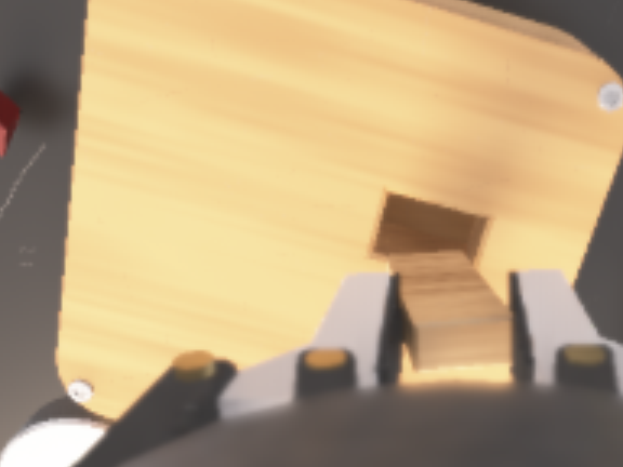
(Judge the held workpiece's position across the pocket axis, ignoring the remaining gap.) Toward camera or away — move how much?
6 mm toward the camera.

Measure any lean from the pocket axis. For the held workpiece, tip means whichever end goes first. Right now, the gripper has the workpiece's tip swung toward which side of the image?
Left

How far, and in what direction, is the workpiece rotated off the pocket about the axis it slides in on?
17 degrees counterclockwise

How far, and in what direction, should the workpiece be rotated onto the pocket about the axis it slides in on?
17 degrees clockwise

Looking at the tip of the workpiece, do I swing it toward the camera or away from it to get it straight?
Toward

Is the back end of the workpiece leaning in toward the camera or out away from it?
toward
